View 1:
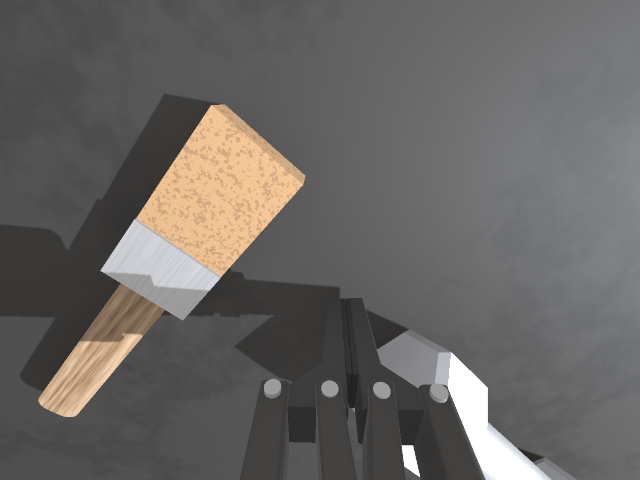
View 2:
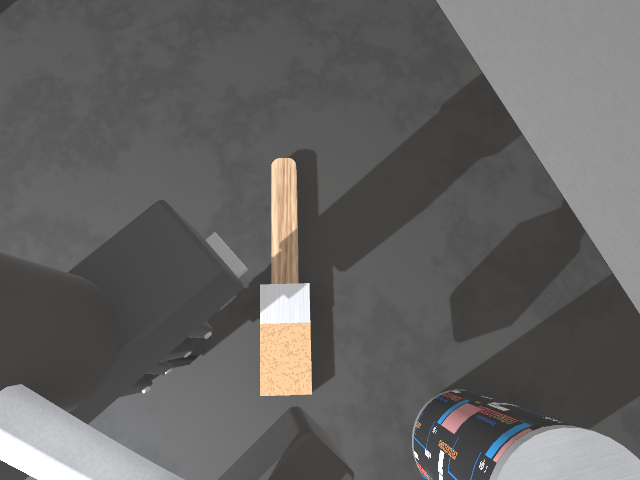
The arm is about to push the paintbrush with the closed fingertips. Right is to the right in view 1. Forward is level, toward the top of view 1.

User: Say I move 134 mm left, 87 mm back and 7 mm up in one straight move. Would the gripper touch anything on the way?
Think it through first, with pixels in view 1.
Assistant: Path of the gripper's tip: (344, 313) to (80, 452)
Height above the table: 6 mm to 13 mm
Nothing is in the way.
Answer: No

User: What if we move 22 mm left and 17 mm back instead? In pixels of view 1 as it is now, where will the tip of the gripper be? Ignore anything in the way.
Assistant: (290, 345)
